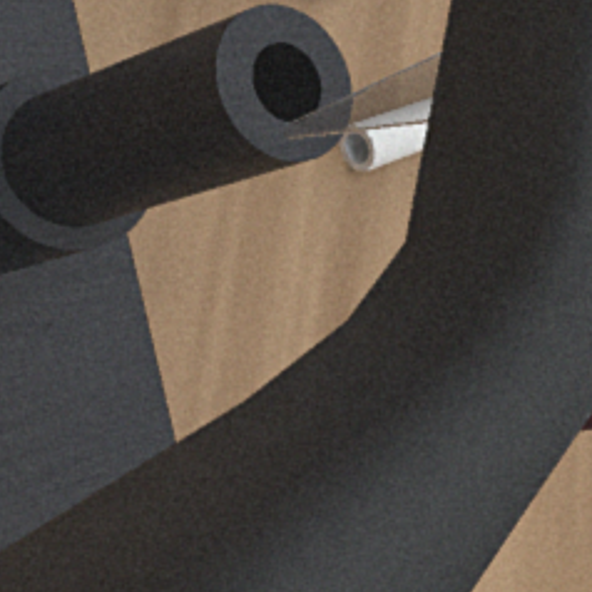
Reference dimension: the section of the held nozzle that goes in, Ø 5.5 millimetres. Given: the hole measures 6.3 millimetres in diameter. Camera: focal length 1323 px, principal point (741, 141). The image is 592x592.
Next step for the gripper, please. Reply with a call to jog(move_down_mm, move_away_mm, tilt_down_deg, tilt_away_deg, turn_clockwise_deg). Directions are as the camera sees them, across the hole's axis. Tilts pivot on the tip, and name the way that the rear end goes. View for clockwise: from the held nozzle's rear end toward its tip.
jog(-3.4, 5.0, -1, 11, 0)

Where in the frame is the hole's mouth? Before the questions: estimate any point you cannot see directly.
(287, 82)

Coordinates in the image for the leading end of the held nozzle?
(289, 131)

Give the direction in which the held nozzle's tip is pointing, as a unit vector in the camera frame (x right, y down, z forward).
[-0.71, 0.13, 0.69]

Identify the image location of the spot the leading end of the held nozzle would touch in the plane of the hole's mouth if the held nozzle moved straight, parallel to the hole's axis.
(252, 143)

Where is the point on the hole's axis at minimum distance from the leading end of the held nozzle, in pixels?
(324, 69)
